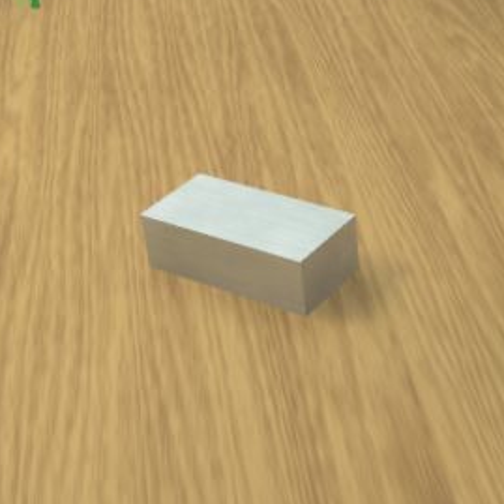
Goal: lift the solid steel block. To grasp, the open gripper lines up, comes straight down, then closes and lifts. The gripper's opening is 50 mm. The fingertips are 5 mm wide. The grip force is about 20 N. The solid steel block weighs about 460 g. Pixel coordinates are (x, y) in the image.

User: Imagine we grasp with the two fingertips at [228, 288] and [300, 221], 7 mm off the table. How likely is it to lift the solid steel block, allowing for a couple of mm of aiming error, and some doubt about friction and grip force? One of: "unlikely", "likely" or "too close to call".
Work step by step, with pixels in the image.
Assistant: Way in: clear.
The fingers overlap it by 16 mm from their tips.
Width at the pads: 34 mm
Once gripped, the pads press on it head-on.
Weight: about 460 g
Center of mass: [250, 241], 6 mm horizontally from the middle of where it's gripped
The pads can hold that.
Answer: likely
